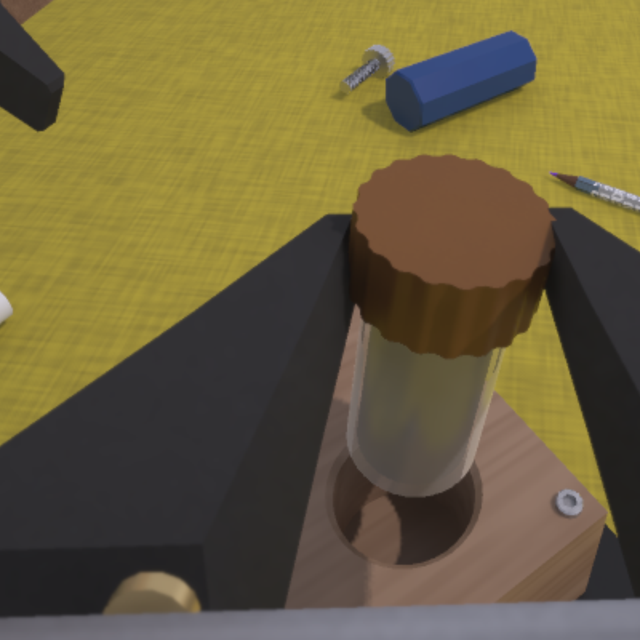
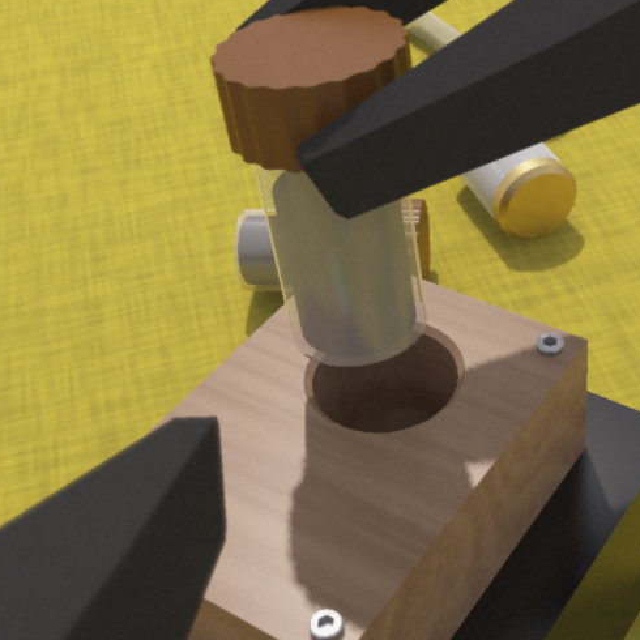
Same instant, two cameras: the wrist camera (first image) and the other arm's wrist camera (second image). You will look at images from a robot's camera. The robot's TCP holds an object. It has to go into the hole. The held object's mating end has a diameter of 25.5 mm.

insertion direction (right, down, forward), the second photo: [0.06, 0.75, 0.66]
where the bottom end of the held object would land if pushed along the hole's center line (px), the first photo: [410, 474]
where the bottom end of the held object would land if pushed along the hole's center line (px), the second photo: [367, 374]
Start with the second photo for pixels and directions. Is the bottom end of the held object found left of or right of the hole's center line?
left
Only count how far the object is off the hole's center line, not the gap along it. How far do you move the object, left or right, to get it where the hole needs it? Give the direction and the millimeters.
3 mm right
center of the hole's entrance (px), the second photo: [384, 373]
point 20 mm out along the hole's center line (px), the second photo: [373, 295]
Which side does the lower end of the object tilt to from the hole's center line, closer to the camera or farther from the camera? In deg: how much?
closer, 6°
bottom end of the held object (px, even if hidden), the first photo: [411, 438]
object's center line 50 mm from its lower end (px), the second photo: [316, 83]
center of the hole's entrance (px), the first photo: [404, 488]
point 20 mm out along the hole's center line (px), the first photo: [405, 426]
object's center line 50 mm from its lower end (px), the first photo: [450, 247]
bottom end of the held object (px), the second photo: [360, 328]
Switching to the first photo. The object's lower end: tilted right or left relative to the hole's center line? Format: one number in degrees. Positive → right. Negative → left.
-6
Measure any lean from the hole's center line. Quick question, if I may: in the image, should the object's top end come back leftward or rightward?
It should come back 6° leftward.
